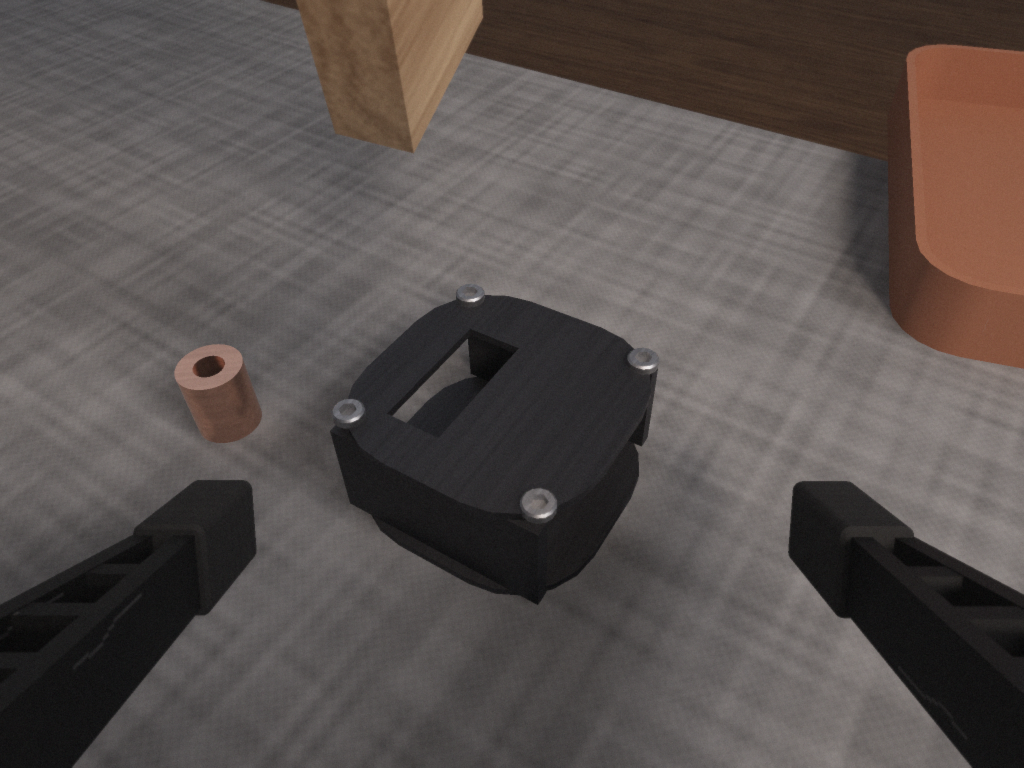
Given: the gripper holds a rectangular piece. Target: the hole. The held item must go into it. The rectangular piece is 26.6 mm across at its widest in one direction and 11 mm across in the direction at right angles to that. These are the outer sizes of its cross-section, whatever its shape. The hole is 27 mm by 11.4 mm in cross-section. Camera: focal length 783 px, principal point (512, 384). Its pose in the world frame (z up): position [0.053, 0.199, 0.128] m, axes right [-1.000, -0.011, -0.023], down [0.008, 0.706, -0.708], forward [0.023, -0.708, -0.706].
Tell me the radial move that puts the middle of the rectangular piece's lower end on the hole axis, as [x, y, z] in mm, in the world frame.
[-1.7, 1.2, 0.0]
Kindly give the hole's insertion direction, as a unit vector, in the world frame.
[0.00, 0.00, -1.00]
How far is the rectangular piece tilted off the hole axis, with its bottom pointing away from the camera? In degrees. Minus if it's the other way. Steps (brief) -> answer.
If it were straight, the rectangular piece would be seen about 67° from end-on
It's seen about 48° from end-on
Its top leans 67 - 48 = 19° towards the camera, so its bottom points away from the camera
So: +19
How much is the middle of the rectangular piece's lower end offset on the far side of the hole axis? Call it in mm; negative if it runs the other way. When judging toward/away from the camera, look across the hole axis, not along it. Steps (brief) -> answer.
Bottom at (413, 79), hole at (455, 379)
Gap along the axis ≈ 56.9 mm
Pushed straight in, it lands at (446, 375)
Its miss has a component of 5.3 px away from the camera
Scale that way ≈ 3.69 px/mm
Offset = 5.3 / 3.69 = 1.4 mm
So: +1.4
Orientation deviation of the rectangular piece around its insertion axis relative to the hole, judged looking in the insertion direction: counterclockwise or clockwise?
counterclockwise
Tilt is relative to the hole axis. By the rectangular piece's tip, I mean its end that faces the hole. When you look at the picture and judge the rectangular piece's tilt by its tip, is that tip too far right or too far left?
The tip is too far right.
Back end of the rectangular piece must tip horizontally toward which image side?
Right
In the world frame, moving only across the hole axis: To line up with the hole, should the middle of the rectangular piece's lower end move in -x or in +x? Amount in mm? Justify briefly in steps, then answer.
Move right ≈ 1.5 mm, along [-0.99, -0.14, 0.00]
Move away from the camera ≈ -1.4 mm, along [0.14, -0.99, 0.00]
x: 1.5 × -0.99 + -1.4 × 0.14 = -1.7 mm
So: 1.7 mm -x
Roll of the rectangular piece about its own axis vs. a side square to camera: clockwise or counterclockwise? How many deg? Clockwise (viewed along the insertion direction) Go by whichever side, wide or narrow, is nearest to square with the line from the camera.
28° clockwise
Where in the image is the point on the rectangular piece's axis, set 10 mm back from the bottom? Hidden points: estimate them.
(403, 17)
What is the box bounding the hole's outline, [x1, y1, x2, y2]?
[386, 328, 518, 438]
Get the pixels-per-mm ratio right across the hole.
5.3
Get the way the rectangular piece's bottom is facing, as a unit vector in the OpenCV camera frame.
[0.01, 0.44, 0.90]
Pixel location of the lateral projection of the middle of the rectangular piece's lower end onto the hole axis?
(424, 83)
